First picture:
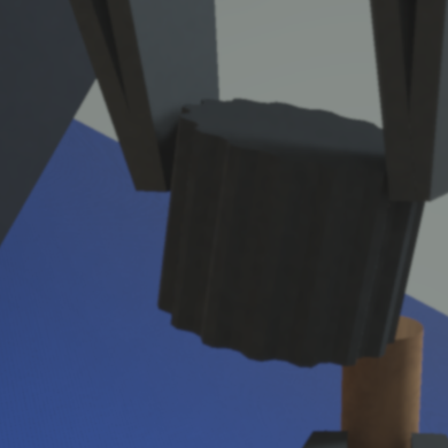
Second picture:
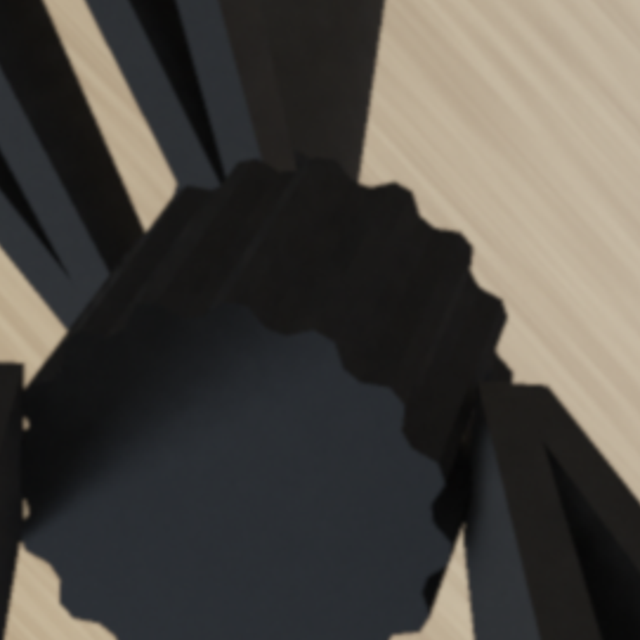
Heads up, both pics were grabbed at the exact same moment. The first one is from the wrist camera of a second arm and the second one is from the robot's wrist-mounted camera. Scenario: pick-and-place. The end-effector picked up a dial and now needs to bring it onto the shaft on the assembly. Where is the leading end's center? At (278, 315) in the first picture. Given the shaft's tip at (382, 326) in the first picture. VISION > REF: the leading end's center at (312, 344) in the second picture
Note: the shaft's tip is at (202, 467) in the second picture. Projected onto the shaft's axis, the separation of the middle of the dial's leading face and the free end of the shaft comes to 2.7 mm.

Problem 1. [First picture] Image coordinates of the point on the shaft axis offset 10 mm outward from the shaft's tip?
(386, 221)
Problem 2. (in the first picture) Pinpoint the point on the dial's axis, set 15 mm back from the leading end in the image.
(306, 148)
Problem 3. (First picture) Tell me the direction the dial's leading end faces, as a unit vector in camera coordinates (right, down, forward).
[-0.19, 0.88, 0.42]
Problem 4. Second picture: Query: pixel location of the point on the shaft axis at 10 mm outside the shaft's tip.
(178, 566)
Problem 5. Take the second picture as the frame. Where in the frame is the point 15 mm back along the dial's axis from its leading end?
(231, 494)
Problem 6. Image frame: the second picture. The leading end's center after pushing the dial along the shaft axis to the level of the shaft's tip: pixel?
(316, 321)
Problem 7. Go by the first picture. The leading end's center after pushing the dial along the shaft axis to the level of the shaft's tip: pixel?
(278, 344)
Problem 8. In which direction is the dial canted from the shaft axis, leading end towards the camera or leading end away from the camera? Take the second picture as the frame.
towards
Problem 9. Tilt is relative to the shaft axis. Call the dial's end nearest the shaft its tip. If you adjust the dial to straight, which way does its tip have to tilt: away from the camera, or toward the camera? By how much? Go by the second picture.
Away from the camera, 3.0 degrees
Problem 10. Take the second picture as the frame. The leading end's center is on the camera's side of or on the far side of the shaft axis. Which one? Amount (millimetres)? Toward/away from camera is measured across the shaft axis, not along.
camera's side, 10.1 mm
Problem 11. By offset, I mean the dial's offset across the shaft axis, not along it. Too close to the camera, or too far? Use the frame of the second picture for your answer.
Too close.
